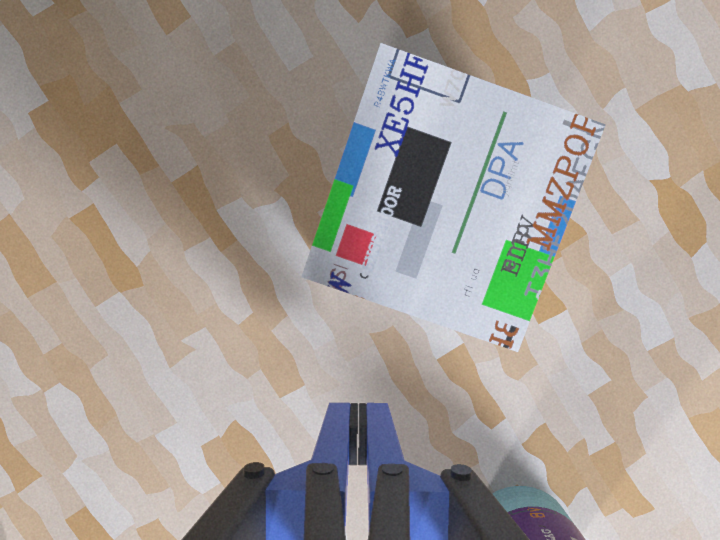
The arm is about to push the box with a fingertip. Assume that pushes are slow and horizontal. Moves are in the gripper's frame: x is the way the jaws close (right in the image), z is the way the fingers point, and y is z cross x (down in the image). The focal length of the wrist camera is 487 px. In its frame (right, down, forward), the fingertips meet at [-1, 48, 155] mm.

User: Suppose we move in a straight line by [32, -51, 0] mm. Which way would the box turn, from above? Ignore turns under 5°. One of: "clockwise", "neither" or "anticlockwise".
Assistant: anticlockwise
